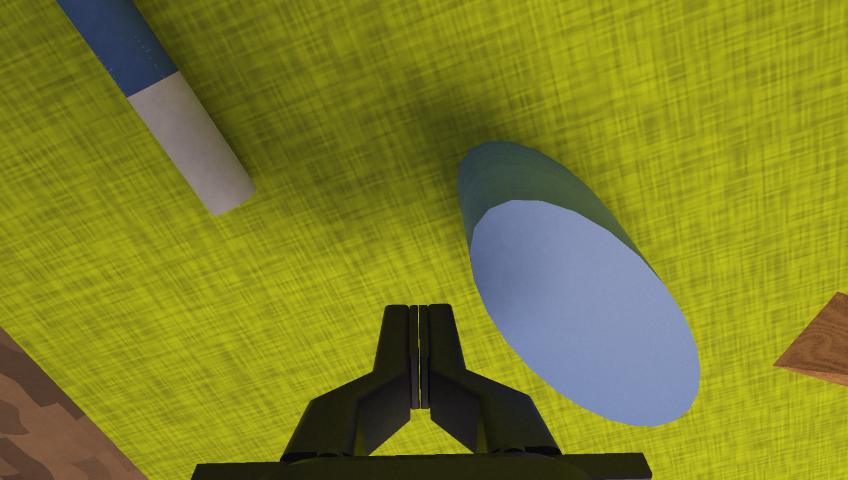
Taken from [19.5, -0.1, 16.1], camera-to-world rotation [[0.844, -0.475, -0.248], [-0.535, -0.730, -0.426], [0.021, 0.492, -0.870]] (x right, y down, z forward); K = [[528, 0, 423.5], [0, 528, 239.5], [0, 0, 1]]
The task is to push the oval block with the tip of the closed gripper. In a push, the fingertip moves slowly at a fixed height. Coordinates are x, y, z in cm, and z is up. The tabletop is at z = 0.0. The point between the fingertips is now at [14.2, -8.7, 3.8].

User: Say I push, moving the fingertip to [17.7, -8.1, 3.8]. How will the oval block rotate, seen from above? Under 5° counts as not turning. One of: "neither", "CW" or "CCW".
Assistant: CW

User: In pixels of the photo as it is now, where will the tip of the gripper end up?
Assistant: [513, 263]

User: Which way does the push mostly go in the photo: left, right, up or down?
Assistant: right

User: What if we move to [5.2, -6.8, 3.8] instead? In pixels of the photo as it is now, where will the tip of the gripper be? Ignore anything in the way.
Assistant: [153, 412]

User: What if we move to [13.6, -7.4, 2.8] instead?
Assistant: [378, 291]

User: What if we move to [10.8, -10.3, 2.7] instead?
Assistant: [359, 383]
